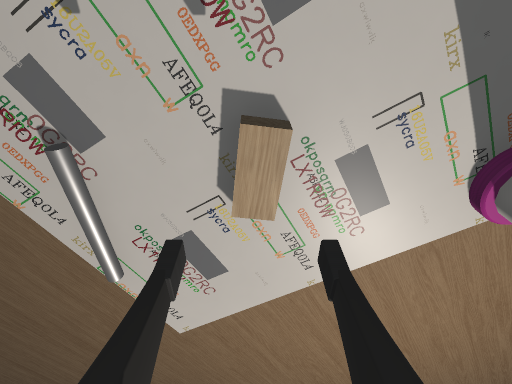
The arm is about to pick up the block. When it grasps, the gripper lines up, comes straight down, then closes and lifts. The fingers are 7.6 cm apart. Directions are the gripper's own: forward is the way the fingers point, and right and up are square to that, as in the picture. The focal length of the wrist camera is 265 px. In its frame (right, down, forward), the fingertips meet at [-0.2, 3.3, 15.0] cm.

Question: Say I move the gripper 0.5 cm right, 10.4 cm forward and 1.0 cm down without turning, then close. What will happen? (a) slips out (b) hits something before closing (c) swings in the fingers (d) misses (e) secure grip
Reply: d
